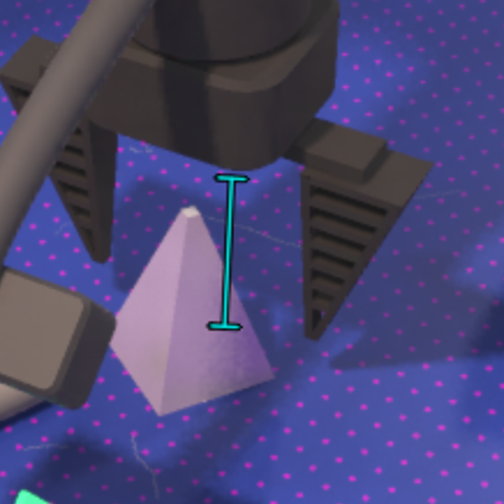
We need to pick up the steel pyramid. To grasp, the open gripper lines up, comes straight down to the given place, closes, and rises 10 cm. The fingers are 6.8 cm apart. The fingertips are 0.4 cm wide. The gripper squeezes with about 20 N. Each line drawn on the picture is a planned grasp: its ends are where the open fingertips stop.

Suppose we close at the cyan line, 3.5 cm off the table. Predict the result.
It slips out as the fingers close.
